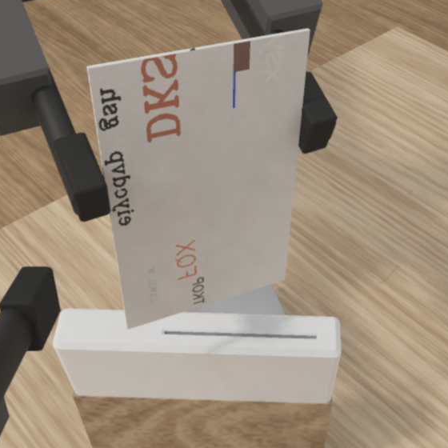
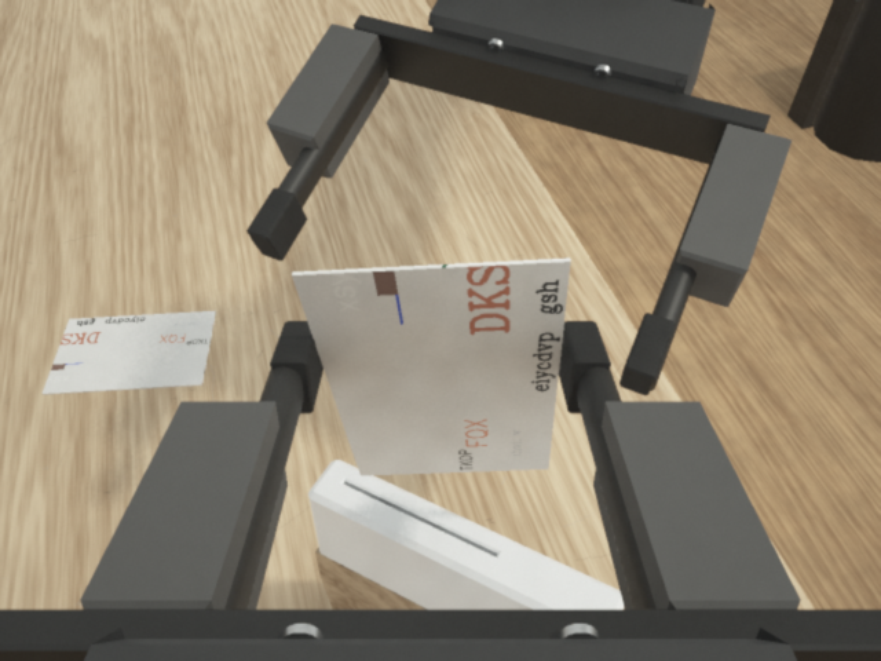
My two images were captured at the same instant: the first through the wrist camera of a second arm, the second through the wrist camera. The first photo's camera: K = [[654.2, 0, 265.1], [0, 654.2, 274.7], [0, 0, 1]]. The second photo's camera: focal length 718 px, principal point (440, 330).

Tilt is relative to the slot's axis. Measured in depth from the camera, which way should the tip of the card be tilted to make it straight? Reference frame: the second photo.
Toward the camera
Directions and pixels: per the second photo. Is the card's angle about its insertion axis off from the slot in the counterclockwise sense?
Yes.
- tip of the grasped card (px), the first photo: (209, 303)
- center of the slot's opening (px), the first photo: (240, 333)
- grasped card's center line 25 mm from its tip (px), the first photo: (208, 245)
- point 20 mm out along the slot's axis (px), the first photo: (239, 302)
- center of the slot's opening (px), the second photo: (417, 516)
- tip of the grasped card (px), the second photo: (453, 471)
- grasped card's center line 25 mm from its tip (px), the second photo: (448, 427)
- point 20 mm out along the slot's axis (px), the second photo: (417, 480)
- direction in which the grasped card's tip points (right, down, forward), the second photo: [0.07, 0.61, 0.79]
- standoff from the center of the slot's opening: 25.5 mm
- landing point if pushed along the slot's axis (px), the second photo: (451, 517)
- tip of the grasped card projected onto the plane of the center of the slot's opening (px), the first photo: (212, 344)
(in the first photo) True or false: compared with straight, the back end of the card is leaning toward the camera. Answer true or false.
false
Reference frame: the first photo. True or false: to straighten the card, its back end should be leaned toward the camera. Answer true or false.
true
